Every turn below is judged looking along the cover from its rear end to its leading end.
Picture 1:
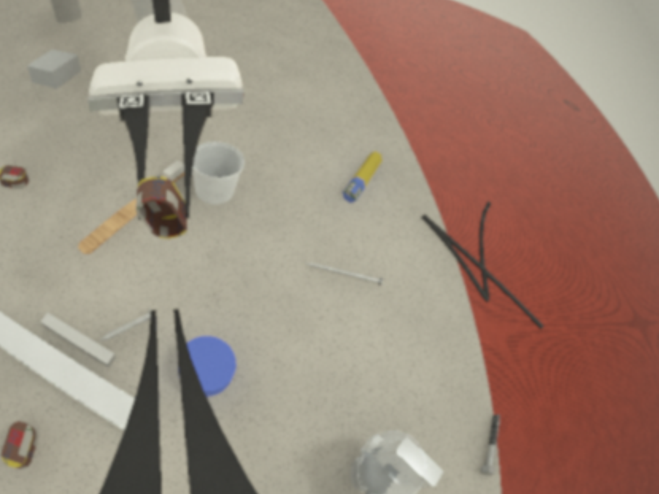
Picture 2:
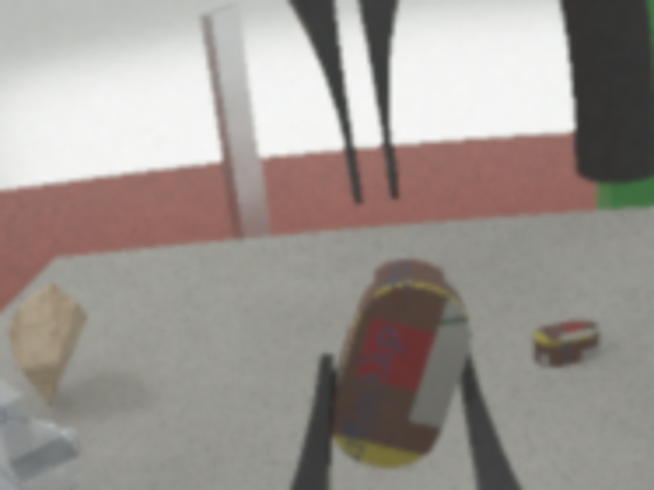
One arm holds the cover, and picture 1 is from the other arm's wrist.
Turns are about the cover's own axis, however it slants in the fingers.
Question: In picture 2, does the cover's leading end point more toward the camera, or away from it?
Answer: Away

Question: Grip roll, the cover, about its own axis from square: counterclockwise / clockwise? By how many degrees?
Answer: Clockwise, 19 deg

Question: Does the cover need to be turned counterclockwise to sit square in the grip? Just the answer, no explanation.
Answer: Yes
